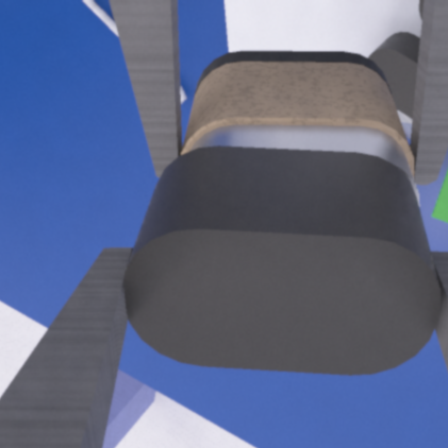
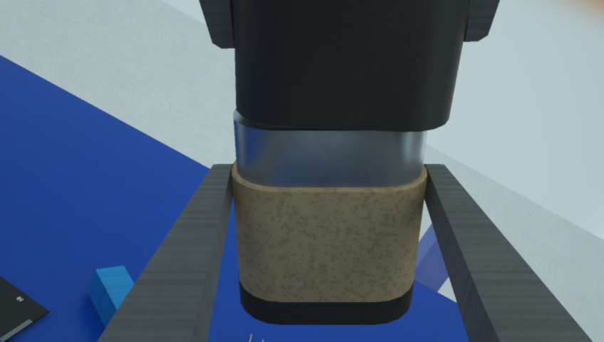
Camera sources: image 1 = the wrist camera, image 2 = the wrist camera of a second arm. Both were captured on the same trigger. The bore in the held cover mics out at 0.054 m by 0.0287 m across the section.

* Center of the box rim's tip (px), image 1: [297, 213]
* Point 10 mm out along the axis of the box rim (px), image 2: [331, 76]
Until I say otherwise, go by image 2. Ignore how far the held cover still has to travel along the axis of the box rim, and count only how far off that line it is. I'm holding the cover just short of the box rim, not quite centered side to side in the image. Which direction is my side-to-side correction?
Leftward.
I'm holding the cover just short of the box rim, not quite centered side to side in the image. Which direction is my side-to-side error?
Rightward.
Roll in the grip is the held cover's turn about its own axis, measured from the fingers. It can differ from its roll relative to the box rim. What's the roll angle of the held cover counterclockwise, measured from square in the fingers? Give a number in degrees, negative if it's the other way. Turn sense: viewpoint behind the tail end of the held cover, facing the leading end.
-0.1
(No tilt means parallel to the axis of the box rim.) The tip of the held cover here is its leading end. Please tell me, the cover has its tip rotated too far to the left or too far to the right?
Too far to the left.
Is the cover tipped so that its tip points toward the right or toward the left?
Its tip points toward the left.
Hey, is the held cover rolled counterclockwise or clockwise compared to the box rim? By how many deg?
Clockwise, 1.1 degrees
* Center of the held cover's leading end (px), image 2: [341, 108]
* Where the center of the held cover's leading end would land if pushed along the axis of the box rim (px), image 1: [284, 211]
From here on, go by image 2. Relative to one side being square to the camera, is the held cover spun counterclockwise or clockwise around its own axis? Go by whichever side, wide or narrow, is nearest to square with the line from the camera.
Counterclockwise
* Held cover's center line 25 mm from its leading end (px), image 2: [348, 13]
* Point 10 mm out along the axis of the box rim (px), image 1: [299, 238]
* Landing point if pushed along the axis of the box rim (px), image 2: [341, 112]
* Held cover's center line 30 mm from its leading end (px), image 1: [280, 298]
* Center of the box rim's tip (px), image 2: [330, 111]
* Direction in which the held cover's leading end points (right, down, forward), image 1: [0.07, -0.56, 0.83]
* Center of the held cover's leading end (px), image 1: [284, 214]
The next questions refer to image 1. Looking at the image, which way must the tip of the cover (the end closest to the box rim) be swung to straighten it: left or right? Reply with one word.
left
